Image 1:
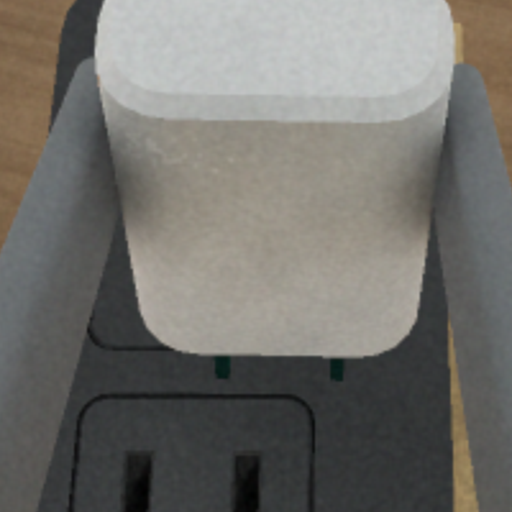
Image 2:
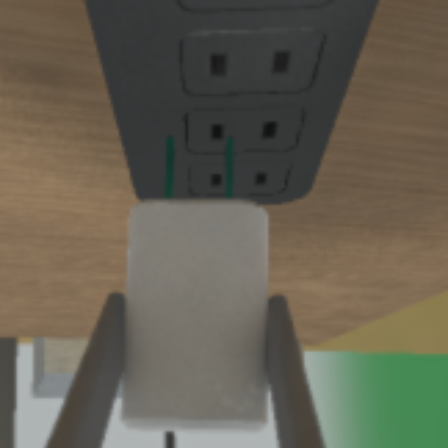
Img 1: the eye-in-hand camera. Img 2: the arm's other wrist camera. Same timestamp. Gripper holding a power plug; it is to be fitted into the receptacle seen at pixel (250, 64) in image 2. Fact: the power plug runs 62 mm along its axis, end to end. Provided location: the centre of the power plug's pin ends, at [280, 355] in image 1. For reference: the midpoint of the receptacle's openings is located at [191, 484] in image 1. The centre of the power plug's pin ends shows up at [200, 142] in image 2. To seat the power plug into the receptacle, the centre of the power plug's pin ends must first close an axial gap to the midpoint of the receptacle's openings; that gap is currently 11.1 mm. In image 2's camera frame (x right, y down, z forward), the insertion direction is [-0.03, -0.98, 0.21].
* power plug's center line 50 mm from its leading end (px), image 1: [276, 109]
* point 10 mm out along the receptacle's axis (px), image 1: [182, 452]
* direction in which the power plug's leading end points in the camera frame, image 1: [0.01, 0.54, 0.84]
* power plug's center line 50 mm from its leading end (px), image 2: [195, 371]
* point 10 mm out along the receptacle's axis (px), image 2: [252, 109]
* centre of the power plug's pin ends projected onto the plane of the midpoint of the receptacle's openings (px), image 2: [198, 95]
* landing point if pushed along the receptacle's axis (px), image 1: [285, 394]
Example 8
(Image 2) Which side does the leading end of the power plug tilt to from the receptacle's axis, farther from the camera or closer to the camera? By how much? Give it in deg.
0.0 deg
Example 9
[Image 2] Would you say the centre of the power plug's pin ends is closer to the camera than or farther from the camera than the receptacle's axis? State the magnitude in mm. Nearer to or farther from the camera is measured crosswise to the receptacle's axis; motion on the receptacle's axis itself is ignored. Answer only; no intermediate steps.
farther, 11 mm
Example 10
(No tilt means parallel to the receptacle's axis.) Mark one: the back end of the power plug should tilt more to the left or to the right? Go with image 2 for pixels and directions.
right
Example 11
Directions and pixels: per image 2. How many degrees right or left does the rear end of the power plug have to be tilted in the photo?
2.8° right.
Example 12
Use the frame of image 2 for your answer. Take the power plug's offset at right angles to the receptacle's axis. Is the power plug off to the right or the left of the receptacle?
It's off to the left.
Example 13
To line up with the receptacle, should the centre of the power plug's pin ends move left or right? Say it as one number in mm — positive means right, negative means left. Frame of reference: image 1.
-13
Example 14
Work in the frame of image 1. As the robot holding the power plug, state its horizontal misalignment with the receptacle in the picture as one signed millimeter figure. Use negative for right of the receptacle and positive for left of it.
-13 mm
